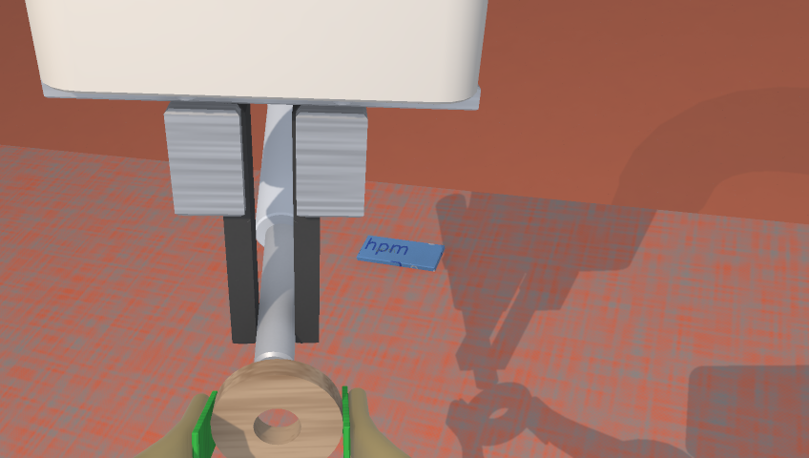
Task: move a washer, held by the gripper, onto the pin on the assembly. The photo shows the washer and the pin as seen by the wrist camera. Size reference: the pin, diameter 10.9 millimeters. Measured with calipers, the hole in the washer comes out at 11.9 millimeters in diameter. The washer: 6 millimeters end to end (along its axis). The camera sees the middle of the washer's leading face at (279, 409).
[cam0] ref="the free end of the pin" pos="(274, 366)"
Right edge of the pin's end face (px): (290, 367)
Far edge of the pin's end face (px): (273, 376)
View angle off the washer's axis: 41.2°
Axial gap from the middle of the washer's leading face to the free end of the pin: 14 mm
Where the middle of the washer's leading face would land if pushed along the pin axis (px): (281, 366)

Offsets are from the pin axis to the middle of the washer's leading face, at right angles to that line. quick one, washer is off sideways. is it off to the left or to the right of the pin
to the right

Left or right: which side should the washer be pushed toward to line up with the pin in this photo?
left

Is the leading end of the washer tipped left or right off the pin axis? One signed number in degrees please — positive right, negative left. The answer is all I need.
+2.2

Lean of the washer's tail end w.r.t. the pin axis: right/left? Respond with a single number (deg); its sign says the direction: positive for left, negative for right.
+2.2

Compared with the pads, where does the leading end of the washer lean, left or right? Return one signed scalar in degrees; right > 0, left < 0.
+0.7

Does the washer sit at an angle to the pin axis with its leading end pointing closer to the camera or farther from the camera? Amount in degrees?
15.1° farther

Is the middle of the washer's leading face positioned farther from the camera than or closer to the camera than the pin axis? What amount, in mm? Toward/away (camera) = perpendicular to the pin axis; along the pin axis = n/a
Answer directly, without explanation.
0 mm
